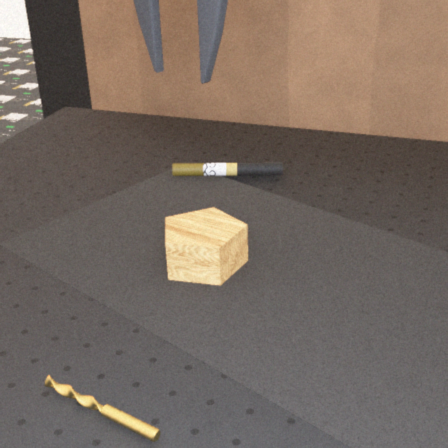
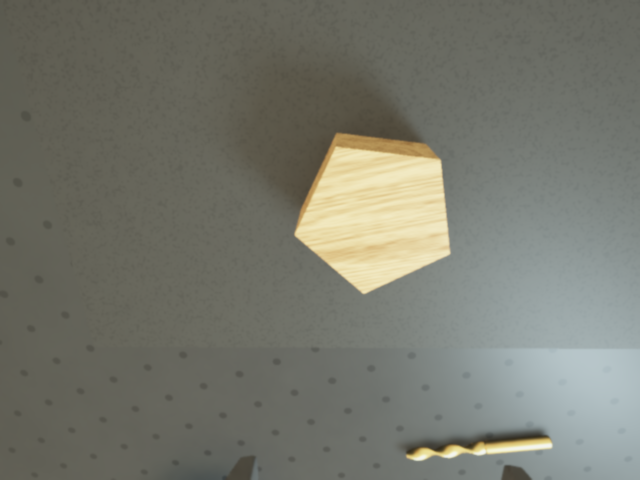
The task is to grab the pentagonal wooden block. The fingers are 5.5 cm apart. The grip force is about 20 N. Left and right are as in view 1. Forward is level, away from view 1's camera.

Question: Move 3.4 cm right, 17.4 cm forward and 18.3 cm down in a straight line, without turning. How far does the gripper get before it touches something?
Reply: All the way
